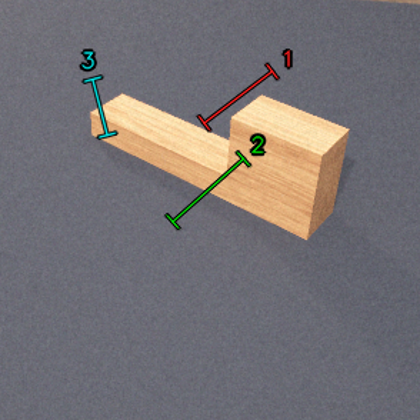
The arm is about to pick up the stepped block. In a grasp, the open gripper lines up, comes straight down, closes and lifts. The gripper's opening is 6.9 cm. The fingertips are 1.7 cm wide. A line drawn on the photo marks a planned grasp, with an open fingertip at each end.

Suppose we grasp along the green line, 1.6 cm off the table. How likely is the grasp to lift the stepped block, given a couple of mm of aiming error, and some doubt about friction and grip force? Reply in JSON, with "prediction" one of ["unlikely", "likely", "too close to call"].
{"prediction": "unlikely"}
